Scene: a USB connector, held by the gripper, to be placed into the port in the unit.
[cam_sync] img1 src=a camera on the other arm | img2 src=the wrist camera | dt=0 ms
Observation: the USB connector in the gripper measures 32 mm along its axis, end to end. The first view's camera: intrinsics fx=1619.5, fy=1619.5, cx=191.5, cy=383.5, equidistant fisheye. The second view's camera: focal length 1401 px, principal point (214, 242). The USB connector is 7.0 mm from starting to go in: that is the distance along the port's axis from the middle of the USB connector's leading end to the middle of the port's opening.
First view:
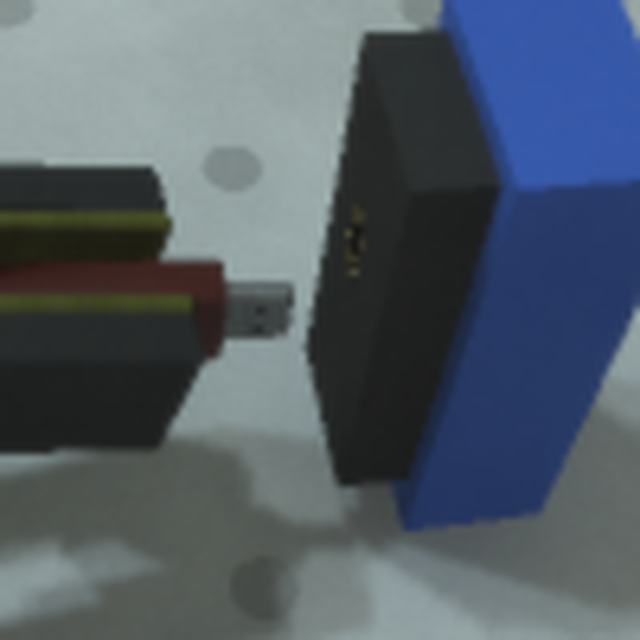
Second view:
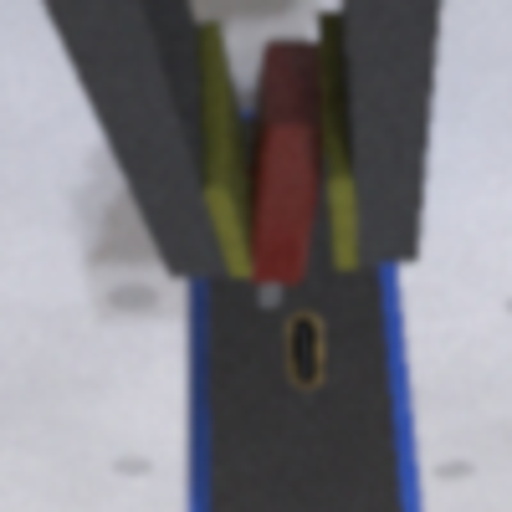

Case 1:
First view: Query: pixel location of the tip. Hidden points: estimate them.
(290, 309)
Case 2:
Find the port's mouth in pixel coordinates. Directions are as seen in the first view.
(354, 243)
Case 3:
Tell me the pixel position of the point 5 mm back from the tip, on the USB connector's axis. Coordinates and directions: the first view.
(241, 310)
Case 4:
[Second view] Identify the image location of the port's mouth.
(305, 349)
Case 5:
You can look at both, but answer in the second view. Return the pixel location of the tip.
(267, 275)
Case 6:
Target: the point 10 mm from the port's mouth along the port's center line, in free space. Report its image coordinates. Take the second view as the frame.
(305, 302)
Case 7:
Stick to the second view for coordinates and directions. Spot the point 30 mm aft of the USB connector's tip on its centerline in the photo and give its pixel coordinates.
(292, 97)
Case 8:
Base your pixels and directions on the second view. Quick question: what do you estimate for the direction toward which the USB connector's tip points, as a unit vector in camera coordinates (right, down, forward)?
[-0.04, 0.55, 0.83]
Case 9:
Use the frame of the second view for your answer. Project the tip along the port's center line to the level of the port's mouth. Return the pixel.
(269, 309)
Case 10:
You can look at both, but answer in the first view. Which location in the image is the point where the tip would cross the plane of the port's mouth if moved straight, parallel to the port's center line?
(355, 302)
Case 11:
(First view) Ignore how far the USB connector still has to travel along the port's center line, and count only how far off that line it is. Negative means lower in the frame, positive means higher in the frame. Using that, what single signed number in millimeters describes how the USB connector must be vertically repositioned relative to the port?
+6.1 mm
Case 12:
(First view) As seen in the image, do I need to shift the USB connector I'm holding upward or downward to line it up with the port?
upward
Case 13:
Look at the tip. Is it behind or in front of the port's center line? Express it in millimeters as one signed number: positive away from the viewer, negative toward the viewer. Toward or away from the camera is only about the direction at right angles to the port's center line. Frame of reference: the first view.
2.2
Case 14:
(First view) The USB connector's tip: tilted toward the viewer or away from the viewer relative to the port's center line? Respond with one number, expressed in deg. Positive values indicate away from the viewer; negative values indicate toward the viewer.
-3
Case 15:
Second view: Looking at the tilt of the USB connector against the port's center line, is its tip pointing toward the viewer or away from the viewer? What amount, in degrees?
0°
